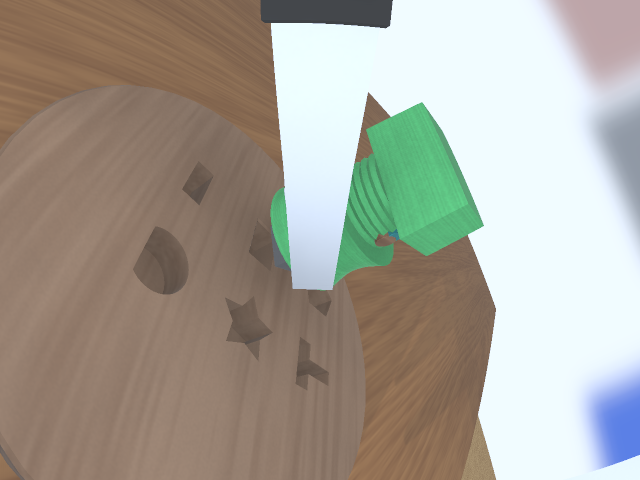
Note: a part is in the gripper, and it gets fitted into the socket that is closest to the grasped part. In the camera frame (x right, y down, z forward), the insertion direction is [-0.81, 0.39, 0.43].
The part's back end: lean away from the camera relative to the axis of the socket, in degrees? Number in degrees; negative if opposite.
-4
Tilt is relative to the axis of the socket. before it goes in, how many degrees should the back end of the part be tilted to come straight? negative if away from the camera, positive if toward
-4°
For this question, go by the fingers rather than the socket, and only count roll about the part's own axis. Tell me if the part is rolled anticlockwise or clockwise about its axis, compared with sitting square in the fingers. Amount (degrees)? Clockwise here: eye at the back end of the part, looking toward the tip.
anticlockwise, 23 degrees
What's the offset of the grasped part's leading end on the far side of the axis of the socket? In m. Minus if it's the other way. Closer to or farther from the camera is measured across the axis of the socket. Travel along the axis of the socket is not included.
0.0027
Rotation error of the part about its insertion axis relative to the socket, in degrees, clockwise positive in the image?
-23
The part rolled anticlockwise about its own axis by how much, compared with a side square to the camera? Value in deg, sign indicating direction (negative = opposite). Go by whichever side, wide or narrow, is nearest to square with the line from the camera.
-32
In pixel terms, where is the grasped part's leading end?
(282, 249)
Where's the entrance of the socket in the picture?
(265, 244)
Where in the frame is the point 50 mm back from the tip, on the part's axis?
(411, 183)
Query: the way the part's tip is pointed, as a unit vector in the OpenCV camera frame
[-0.78, 0.39, 0.49]
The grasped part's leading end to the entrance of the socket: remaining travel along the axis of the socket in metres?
0.0037 m
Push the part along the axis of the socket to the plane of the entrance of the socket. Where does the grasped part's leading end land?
(274, 254)
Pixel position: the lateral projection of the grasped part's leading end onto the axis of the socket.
(273, 240)
